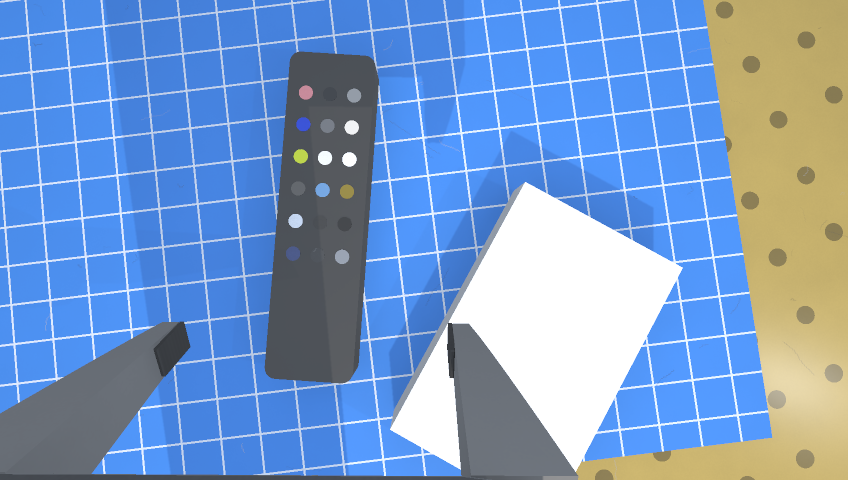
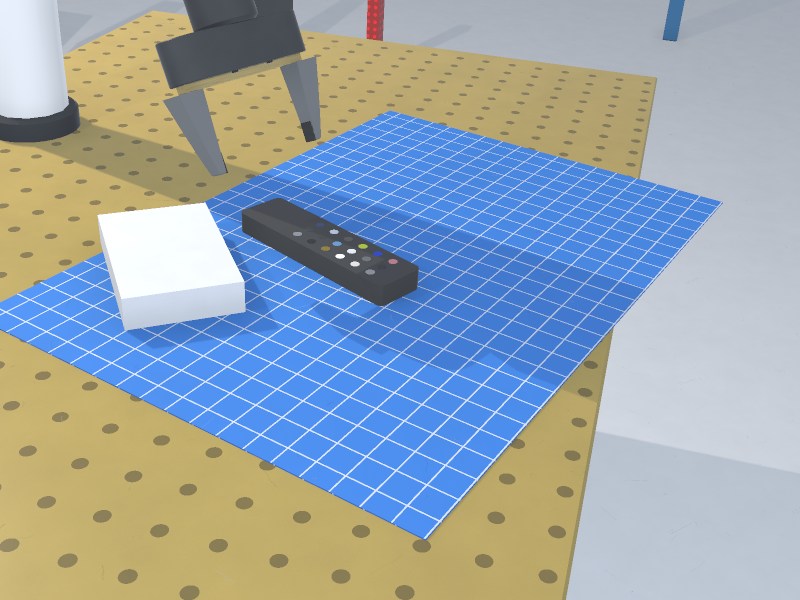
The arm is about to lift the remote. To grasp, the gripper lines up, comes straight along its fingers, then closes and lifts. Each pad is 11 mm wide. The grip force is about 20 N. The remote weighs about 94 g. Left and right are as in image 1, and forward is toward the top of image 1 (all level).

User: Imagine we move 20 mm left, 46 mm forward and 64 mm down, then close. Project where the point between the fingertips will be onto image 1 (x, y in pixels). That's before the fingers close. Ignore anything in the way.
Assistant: (311, 219)

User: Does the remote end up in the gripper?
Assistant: Yes.

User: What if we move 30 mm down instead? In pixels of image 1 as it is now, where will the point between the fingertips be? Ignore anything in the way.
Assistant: (336, 321)

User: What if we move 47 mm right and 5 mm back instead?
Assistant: (452, 348)

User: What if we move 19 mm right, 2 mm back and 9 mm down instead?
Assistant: (376, 335)

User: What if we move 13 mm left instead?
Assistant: (278, 334)
